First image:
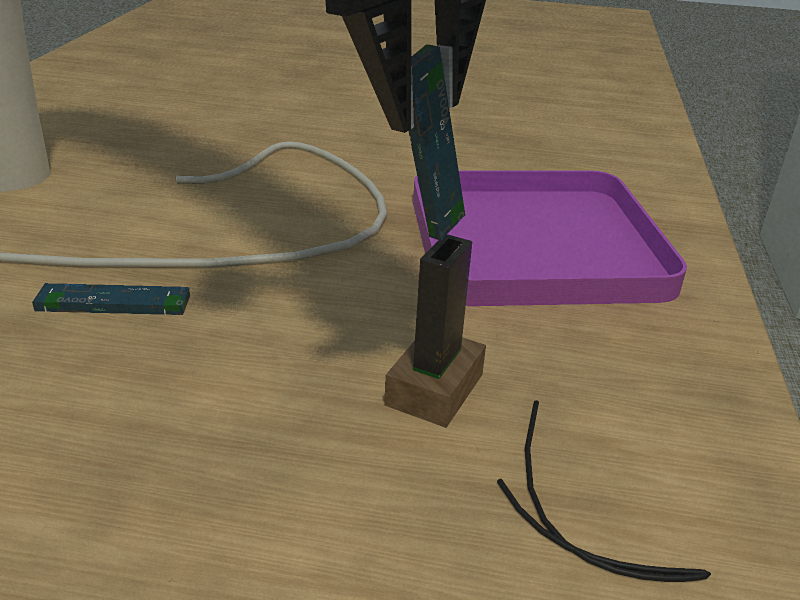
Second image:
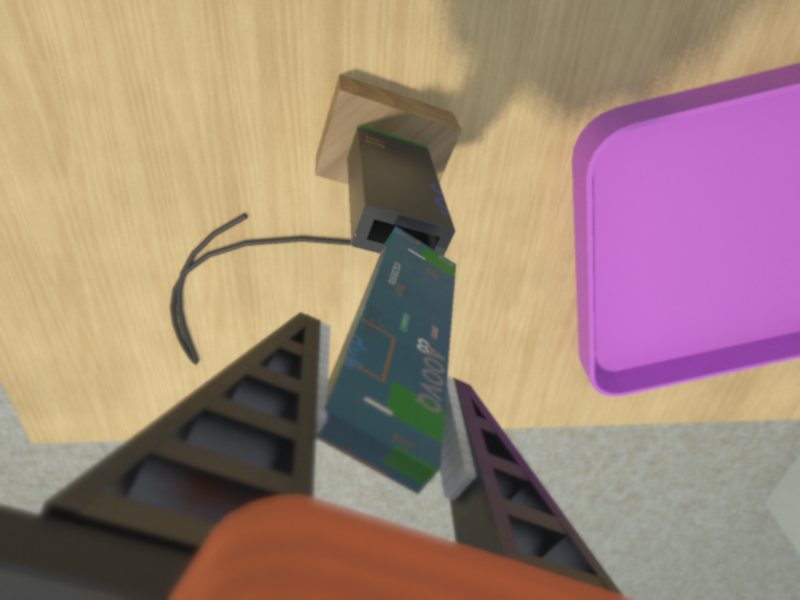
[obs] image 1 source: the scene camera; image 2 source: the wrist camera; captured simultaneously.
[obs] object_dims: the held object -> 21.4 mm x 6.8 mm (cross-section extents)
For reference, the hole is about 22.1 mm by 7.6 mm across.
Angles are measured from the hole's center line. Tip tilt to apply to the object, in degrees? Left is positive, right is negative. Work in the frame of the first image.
+12°

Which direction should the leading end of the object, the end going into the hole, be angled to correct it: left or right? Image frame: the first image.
left

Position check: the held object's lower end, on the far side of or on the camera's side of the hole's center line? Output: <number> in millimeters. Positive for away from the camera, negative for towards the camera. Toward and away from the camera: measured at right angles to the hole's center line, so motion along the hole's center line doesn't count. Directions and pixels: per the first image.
+4

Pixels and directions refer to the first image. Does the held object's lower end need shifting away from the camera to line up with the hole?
No

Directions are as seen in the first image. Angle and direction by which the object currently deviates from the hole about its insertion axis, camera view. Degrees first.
11° clockwise

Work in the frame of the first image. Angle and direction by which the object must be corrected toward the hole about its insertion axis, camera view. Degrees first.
11° counterclockwise

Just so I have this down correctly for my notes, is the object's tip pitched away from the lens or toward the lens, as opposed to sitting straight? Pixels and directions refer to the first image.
Away
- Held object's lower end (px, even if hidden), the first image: [447, 226]
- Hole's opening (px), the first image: [446, 249]
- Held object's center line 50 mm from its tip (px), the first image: [432, 139]
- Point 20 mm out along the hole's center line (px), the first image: [450, 213]
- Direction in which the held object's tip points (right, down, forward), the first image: [0.18, 0.71, 0.68]
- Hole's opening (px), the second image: [403, 238]
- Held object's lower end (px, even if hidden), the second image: [420, 253]
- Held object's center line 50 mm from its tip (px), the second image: [401, 334]
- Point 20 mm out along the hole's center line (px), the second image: [410, 274]
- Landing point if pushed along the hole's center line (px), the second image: [416, 235]
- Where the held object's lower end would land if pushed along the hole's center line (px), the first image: [446, 245]

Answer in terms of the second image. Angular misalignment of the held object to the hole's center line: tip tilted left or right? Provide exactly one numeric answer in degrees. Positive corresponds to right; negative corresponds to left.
+10

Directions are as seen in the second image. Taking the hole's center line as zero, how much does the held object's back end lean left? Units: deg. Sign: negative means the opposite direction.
+10

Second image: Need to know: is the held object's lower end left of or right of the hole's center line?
Right

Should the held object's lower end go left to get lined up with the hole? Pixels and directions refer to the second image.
Yes

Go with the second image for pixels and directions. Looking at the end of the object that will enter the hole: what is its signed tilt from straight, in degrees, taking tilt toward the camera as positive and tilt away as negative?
-13°

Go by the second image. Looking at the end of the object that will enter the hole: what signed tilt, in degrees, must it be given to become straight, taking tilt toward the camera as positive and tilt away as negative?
13°
